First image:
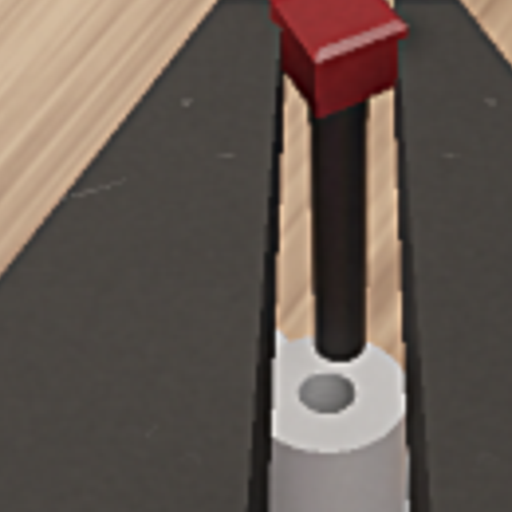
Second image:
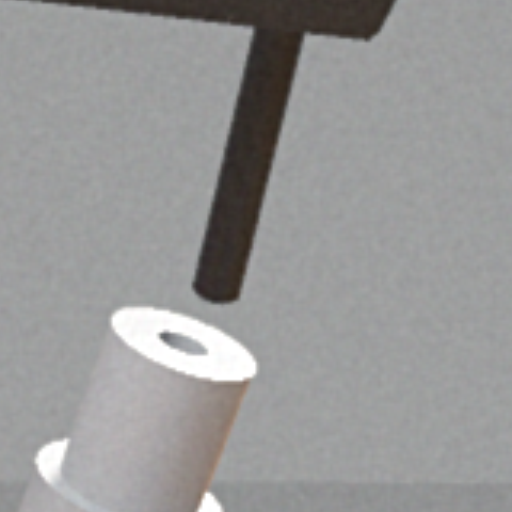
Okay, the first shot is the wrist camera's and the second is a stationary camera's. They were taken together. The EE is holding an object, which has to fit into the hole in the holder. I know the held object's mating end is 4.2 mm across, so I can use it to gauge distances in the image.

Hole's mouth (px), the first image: (327, 392)
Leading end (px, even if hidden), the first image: (339, 345)
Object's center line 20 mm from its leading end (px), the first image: (339, 186)
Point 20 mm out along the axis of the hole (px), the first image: (326, 214)
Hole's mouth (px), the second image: (183, 343)
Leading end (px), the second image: (214, 296)
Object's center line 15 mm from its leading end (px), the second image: (255, 131)
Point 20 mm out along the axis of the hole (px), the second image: (264, 127)
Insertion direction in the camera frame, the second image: [-0.33, 0.85, 0.41]
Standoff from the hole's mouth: 5 mm
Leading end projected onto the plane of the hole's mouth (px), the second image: (194, 349)
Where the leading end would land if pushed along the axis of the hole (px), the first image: (339, 386)

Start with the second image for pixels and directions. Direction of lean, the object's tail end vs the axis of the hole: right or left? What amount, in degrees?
Left, 6 deg

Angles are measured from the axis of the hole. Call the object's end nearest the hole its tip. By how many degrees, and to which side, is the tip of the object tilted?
6° to the right

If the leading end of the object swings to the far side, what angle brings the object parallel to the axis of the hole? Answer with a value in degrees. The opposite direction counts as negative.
-5

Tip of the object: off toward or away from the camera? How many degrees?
Away, 5°

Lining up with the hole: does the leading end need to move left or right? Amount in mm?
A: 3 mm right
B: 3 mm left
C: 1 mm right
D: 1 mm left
D

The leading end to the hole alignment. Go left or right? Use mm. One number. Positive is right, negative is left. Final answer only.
-1
